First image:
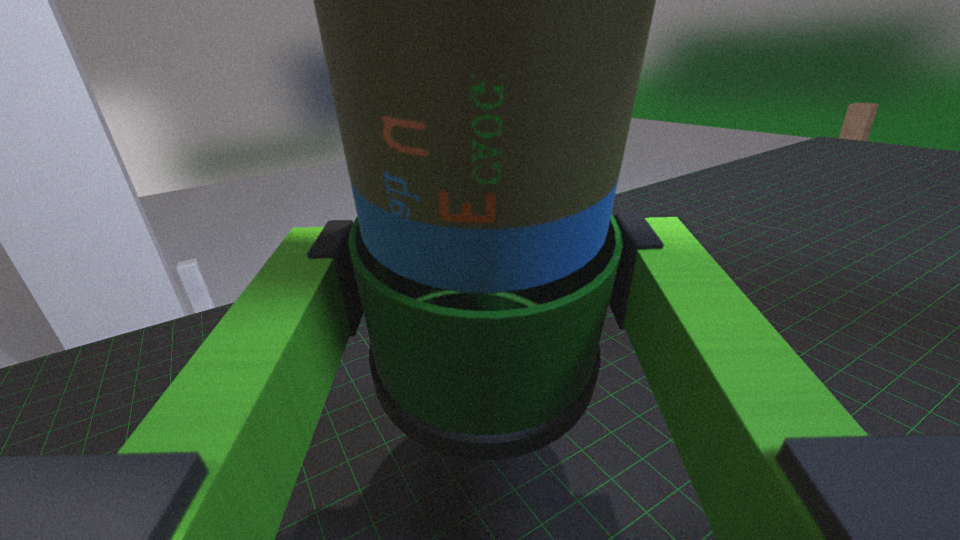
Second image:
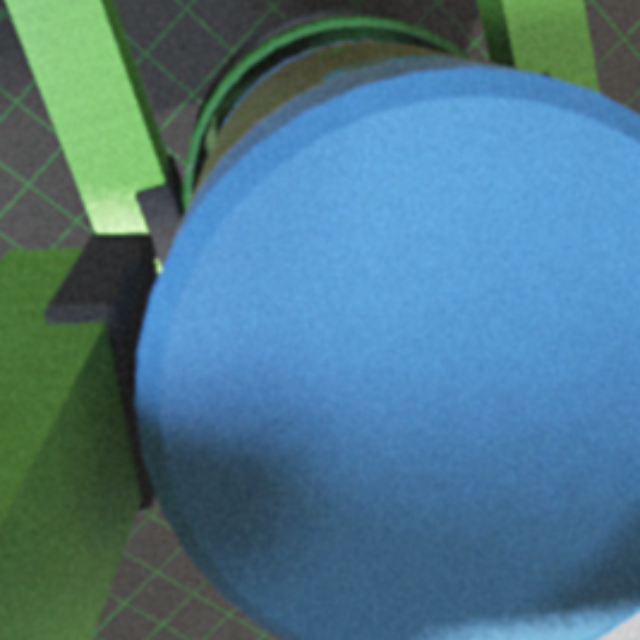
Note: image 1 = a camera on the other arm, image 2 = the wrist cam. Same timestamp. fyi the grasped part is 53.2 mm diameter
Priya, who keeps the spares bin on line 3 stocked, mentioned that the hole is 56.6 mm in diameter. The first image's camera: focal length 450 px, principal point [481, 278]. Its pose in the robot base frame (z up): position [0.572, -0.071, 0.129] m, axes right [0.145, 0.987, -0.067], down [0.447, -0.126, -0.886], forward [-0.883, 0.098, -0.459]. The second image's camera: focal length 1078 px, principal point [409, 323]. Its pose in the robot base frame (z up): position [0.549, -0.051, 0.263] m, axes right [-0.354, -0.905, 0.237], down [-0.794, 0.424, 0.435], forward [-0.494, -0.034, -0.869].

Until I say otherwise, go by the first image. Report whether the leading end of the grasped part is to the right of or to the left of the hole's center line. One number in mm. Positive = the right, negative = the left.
-0.4
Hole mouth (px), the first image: [485, 223]
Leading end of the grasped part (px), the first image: [483, 221]
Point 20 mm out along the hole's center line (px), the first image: [485, 135]
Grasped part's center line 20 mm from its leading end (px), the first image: [483, 132]
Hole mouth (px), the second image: [361, 198]
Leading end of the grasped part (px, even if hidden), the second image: [364, 202]
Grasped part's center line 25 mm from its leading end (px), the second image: [379, 230]
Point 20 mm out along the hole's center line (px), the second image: [372, 220]
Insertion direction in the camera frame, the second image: [-0.12, -0.27, 0.95]
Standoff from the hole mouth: 0.4 mm
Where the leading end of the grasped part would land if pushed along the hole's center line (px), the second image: [364, 201]
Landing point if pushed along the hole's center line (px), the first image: [483, 222]
